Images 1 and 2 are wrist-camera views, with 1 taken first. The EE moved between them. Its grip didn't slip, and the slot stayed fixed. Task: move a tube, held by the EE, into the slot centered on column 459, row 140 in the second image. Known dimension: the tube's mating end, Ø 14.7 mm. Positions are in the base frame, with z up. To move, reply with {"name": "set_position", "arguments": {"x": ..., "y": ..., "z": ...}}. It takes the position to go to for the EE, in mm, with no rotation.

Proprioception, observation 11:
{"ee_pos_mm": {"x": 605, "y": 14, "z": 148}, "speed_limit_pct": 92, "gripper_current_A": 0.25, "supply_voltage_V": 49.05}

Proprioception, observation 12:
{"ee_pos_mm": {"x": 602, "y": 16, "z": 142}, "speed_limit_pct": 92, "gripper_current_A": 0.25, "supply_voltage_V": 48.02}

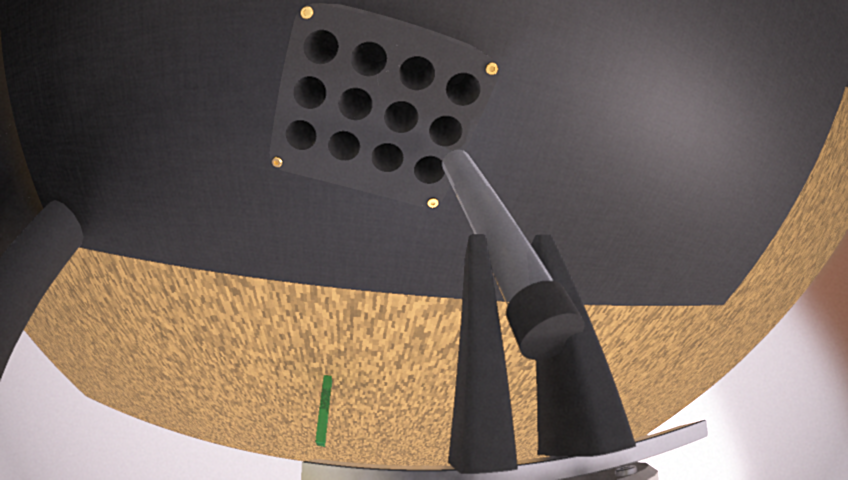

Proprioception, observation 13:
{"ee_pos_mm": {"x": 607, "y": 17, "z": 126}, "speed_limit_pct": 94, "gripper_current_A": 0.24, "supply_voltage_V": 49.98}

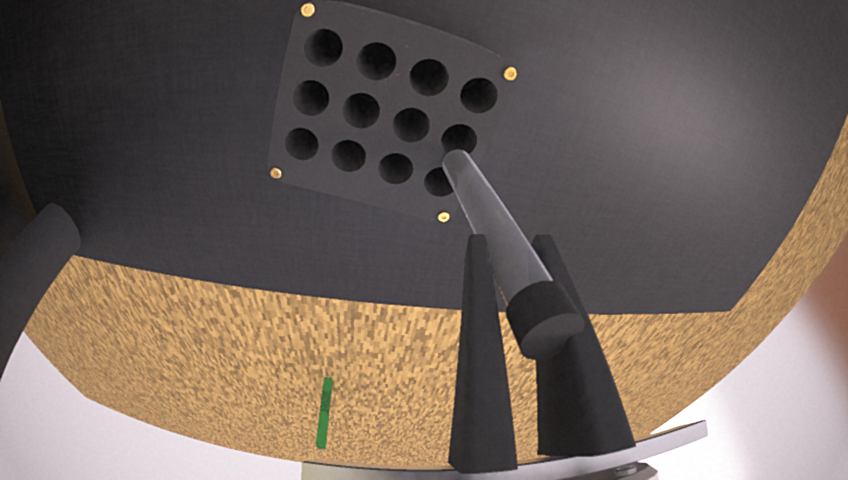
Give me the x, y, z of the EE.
{"x": 607, "y": 17, "z": 126}
